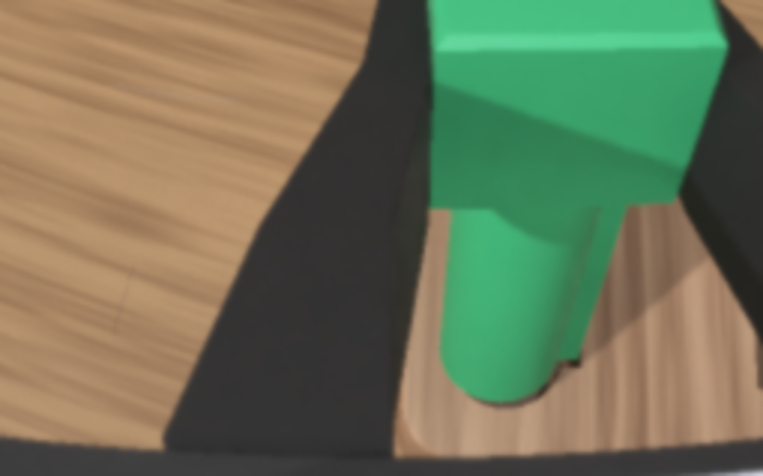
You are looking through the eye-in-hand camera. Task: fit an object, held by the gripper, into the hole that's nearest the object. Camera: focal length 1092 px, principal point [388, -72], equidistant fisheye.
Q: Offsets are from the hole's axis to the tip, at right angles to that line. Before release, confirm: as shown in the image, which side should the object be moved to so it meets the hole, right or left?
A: Right
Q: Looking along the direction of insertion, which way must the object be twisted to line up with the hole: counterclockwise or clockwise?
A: clockwise
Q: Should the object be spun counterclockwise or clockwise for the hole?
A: Clockwise
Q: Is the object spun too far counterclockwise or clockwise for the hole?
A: Counterclockwise
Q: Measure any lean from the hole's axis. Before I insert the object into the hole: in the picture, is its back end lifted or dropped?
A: Lifted
